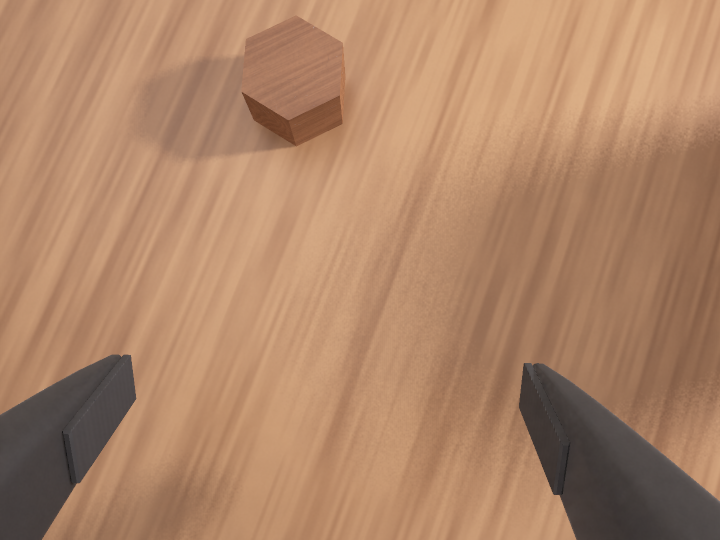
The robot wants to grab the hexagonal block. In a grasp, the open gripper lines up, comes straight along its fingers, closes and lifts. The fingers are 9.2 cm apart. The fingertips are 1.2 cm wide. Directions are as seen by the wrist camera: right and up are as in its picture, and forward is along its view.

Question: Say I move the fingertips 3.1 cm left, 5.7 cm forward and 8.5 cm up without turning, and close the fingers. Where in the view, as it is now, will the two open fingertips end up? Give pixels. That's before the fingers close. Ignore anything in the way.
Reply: [100, 90] and [380, 94]

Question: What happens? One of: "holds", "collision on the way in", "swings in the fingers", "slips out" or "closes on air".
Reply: holds

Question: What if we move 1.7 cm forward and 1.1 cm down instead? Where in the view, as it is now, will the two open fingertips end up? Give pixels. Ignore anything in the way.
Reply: [156, 406] and [504, 413]

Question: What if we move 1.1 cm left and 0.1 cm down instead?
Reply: [87, 382] and [473, 390]
